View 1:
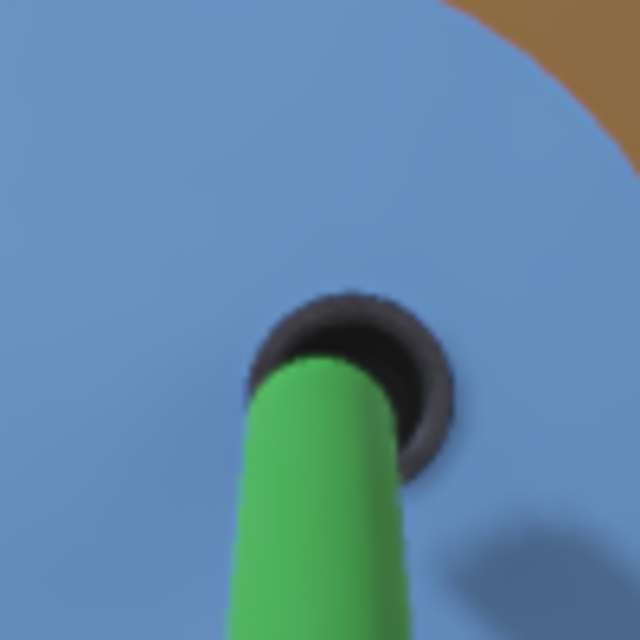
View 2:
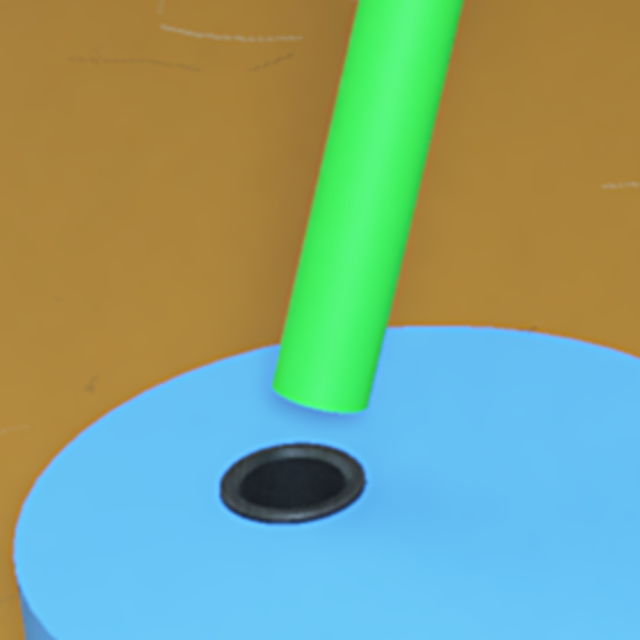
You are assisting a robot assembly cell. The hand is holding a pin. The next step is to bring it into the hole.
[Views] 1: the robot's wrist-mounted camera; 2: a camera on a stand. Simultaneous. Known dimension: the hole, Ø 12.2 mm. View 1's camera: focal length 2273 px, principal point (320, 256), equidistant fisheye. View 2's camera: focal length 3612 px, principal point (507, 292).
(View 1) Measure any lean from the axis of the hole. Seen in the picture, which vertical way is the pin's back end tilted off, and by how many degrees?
Down, 22°
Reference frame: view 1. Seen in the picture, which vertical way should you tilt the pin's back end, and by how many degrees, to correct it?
Up, 22°
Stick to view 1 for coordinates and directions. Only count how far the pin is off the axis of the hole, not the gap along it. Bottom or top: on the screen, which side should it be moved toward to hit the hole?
top
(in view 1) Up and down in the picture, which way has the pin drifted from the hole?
Down
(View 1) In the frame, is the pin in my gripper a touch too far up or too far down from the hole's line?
down
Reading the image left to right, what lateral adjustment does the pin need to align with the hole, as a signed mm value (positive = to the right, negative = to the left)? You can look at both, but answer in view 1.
+2.4 mm
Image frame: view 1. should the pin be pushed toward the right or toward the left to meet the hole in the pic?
toward the right
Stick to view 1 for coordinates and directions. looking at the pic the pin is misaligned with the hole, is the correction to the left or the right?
to the right
